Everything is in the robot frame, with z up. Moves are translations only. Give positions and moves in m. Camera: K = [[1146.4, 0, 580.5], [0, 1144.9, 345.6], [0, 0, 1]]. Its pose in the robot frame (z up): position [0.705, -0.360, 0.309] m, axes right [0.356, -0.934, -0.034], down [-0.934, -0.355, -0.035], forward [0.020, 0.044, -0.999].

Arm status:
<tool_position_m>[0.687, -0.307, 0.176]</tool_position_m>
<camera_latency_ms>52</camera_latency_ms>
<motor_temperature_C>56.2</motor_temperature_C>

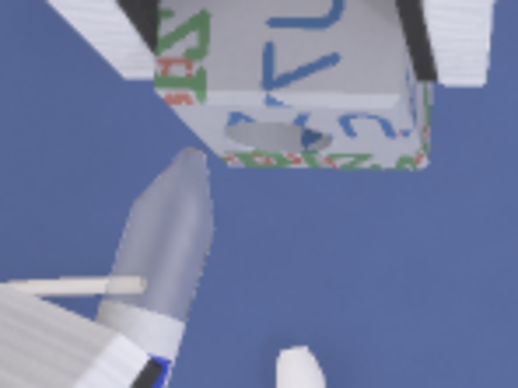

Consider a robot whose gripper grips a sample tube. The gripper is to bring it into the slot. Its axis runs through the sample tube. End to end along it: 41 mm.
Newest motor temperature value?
56.2 C
